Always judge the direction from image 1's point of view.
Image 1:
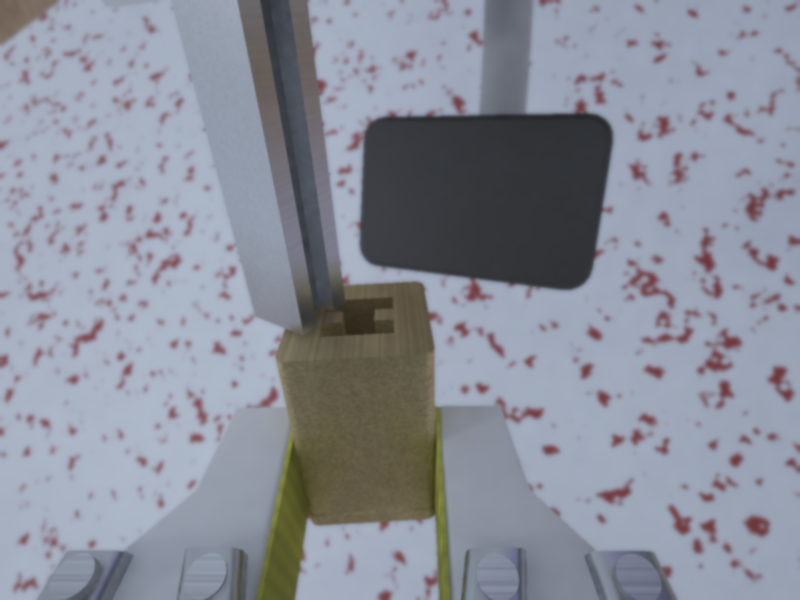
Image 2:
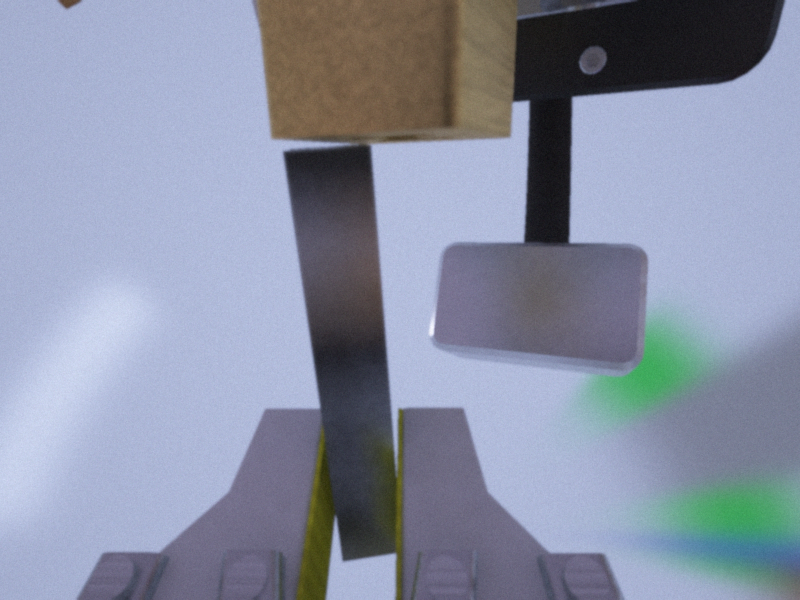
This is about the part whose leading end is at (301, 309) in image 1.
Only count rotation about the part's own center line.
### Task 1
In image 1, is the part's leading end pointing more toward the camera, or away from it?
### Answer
away
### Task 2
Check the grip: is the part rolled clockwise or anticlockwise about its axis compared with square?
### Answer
clockwise
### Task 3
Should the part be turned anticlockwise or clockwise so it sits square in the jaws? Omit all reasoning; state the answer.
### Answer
anticlockwise
